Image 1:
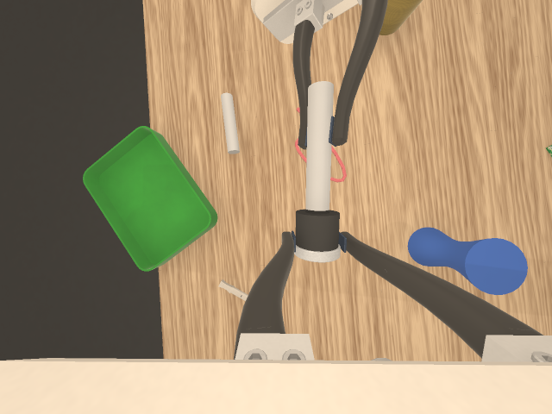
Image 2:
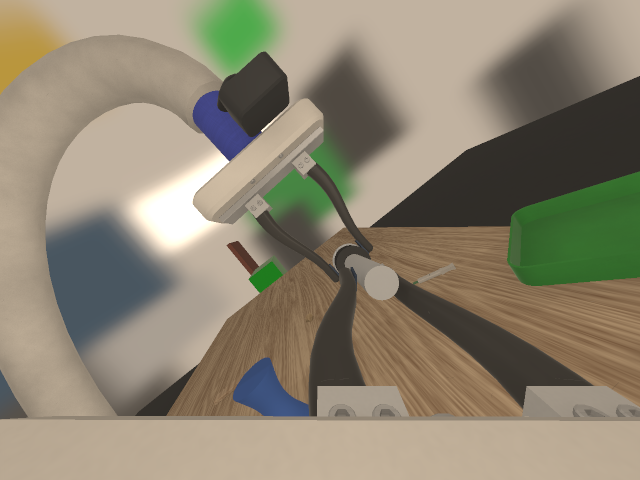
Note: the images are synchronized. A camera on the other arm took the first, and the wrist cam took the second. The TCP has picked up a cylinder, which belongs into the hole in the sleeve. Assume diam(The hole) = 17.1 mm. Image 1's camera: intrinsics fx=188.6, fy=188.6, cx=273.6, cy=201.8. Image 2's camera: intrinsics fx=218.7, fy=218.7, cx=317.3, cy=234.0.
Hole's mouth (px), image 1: [317, 212]
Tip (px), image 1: [317, 209]
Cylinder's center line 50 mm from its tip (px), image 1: [319, 137]
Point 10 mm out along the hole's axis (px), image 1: [317, 198]
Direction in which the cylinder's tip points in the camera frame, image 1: [0.00, 0.99, 0.11]
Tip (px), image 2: [354, 263]
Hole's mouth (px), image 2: [354, 263]
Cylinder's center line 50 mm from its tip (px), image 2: [367, 272]
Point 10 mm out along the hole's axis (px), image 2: [355, 264]
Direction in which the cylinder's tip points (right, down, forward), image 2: [0.01, 0.02, 1.00]
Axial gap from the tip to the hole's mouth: 2.2 mm
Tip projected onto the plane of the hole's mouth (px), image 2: [354, 263]
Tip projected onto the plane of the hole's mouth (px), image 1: [317, 212]
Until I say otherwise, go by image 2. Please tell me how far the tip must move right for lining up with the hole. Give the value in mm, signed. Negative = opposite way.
0.0
